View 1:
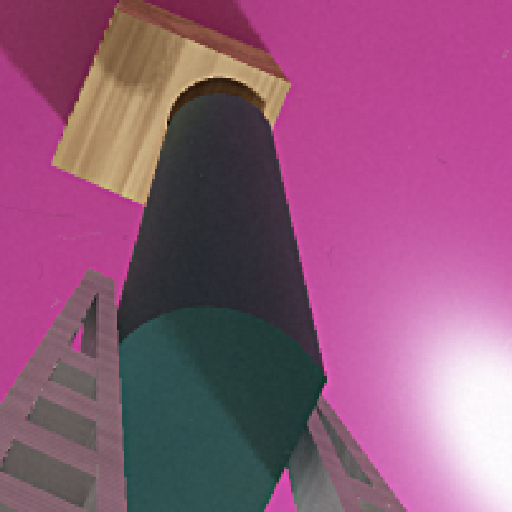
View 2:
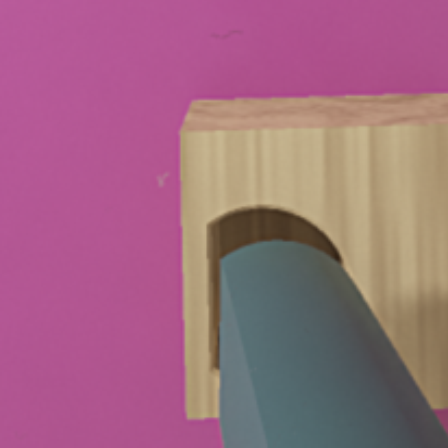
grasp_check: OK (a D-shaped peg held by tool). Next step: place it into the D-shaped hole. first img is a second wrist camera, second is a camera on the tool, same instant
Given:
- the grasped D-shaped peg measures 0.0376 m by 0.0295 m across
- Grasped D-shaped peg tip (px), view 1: [220, 151]
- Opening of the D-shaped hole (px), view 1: [219, 130]
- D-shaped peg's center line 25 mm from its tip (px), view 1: [219, 178]
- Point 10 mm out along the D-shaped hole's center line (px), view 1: [222, 139]
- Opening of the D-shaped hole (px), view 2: [262, 296]
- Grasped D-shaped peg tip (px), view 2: [274, 336]
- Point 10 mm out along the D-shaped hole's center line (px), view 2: [262, 311]
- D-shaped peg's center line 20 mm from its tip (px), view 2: [287, 373]
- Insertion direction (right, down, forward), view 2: [-0.04, 0.00, 1.00]
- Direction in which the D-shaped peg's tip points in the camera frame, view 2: [-0.15, 0.00, 0.99]
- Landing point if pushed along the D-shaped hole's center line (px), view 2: [273, 297]
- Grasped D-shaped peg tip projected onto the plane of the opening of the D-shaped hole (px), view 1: [214, 126]
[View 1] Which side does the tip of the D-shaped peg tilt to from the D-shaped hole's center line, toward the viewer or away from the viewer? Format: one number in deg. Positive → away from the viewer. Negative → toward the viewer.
3
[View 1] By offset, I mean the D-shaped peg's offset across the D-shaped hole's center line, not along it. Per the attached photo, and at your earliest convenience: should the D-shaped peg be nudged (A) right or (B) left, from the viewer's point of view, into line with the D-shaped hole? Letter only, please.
A
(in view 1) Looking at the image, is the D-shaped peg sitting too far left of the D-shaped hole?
Yes
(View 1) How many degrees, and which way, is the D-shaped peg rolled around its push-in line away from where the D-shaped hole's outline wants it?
2° clockwise.
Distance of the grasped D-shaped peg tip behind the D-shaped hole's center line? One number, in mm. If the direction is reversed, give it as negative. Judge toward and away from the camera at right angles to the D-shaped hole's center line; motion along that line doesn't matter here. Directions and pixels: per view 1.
-1.6
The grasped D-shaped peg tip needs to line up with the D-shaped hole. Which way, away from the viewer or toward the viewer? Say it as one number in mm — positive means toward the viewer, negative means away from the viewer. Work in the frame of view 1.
-1.6
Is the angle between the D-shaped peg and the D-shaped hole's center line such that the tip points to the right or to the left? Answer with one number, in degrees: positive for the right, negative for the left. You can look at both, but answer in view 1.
5
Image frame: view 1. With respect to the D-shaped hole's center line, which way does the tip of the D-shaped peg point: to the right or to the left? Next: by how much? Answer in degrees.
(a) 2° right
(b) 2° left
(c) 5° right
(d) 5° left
c
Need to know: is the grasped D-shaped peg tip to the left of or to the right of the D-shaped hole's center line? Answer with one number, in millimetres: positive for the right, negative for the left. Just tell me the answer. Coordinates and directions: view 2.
2.3
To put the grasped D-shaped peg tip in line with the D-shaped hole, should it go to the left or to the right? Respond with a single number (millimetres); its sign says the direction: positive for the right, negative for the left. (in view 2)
-2.3
